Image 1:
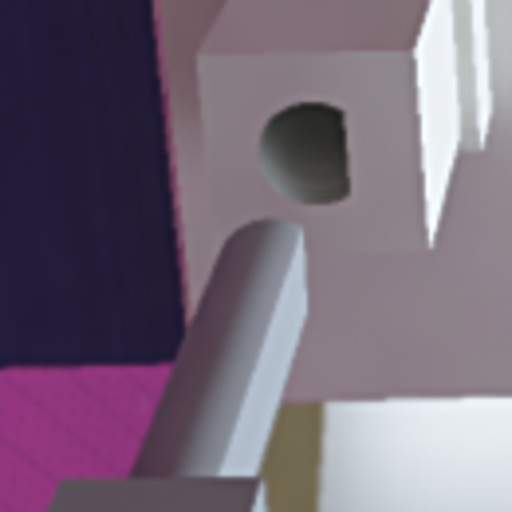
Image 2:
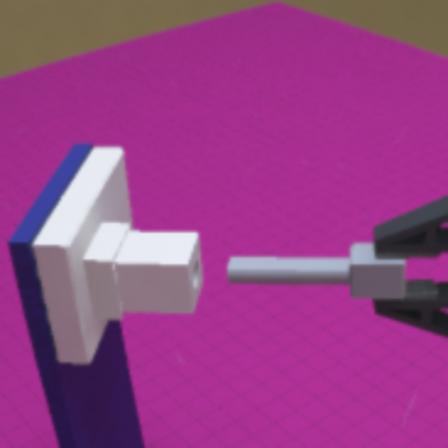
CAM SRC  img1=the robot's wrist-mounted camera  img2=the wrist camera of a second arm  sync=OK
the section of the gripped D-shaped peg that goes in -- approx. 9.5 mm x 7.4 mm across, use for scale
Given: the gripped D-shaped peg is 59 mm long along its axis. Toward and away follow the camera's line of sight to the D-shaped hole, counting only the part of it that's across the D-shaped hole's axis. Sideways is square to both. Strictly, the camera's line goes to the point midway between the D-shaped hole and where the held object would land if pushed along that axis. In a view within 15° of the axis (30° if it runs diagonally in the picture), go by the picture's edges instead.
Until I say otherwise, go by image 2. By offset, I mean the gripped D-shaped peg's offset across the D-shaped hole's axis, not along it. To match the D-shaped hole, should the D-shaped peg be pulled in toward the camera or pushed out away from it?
Pulled in
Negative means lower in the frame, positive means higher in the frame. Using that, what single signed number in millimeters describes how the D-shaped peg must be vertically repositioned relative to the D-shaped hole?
-1.3 mm
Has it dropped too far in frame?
No
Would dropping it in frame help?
Yes
